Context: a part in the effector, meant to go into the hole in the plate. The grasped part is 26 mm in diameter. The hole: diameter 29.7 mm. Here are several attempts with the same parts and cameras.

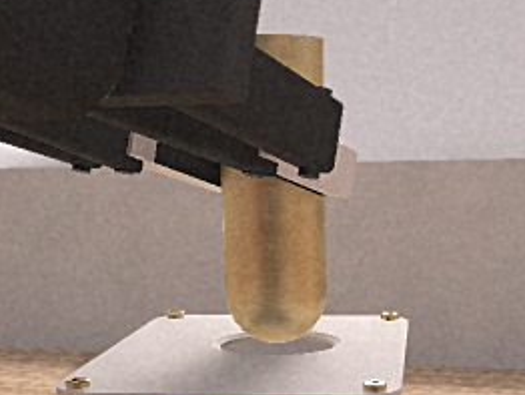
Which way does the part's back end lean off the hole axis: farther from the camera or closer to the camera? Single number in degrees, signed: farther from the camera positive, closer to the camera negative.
0.0
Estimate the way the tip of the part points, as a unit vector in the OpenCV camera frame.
[0.00, 0.96, 0.26]
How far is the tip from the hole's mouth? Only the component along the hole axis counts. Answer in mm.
0.1 mm

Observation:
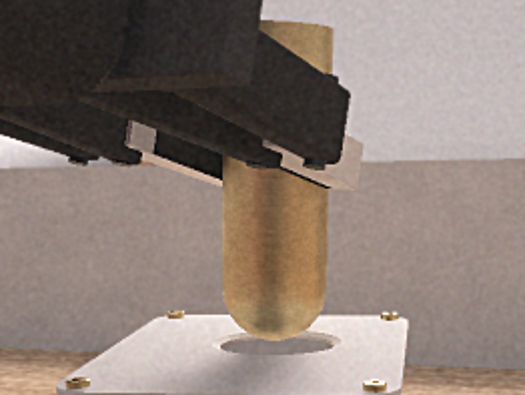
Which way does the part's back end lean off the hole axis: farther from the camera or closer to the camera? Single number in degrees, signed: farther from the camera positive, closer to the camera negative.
-0.3
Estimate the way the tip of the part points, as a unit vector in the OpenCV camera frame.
[-0.04, 0.96, 0.27]
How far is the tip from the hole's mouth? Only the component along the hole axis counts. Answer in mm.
2.3 mm

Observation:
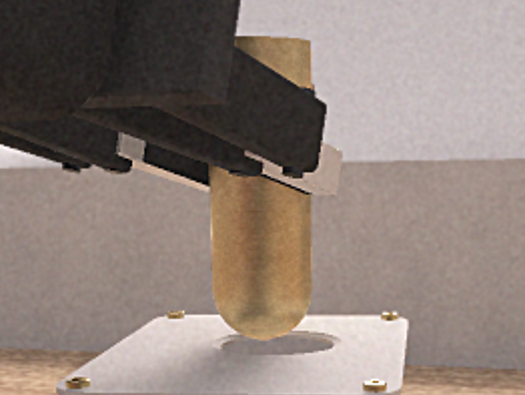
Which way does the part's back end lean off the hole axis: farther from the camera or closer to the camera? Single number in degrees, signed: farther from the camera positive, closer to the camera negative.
-0.6
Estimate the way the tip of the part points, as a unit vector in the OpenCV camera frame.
[-0.01, 0.96, 0.27]
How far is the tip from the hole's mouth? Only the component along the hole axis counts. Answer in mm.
0.2 mm

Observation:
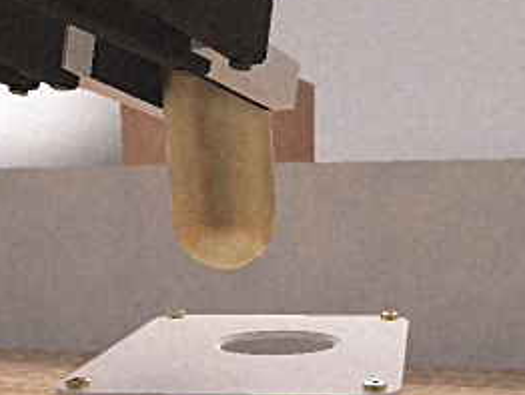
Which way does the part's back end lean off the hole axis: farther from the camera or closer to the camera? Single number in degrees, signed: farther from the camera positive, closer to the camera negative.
+2.0
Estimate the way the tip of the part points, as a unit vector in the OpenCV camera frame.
[0.03, 0.97, 0.23]
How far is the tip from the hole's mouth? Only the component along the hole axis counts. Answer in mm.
19.7 mm

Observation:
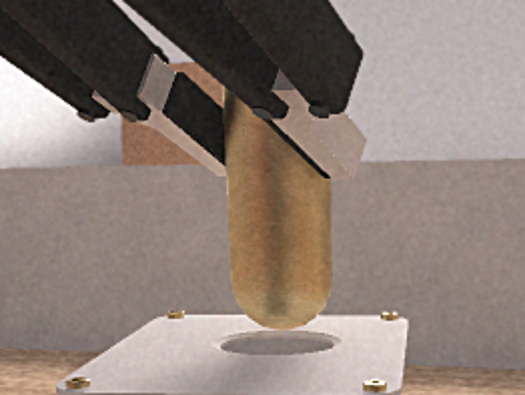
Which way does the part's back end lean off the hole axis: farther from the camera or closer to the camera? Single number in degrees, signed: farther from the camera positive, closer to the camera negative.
-1.0
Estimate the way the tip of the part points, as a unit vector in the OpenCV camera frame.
[0.01, 0.96, 0.28]
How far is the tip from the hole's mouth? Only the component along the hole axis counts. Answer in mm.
3.8 mm
